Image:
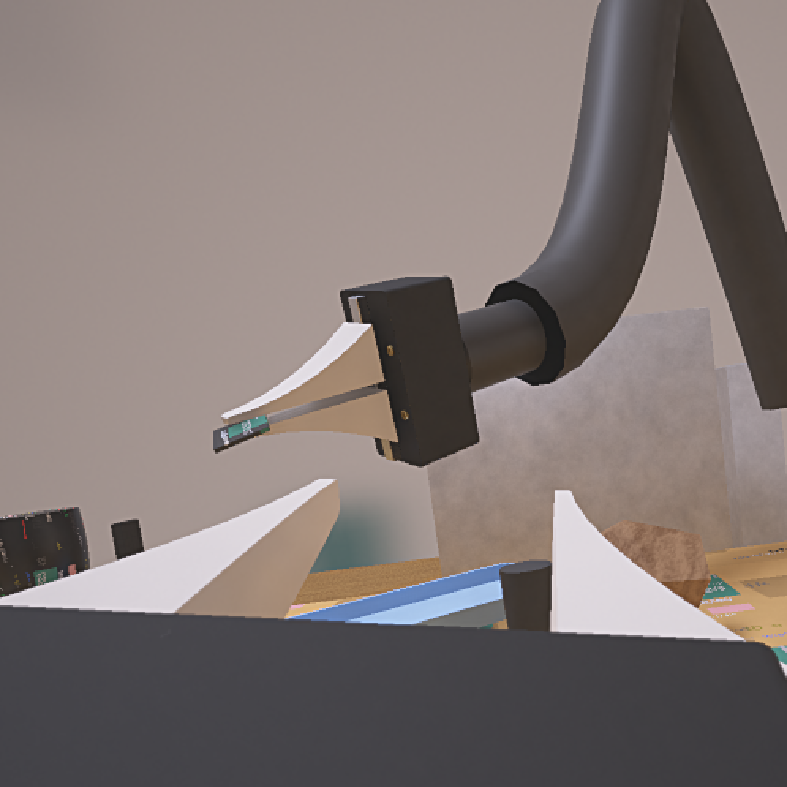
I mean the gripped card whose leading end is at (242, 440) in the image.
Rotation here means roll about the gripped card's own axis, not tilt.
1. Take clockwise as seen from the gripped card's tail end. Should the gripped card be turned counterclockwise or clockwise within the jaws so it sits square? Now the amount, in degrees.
10° counterclockwise
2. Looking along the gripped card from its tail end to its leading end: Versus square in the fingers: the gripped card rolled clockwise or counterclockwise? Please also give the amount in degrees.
10° clockwise
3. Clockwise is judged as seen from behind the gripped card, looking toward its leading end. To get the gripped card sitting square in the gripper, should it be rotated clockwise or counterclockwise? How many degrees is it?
10° counterclockwise
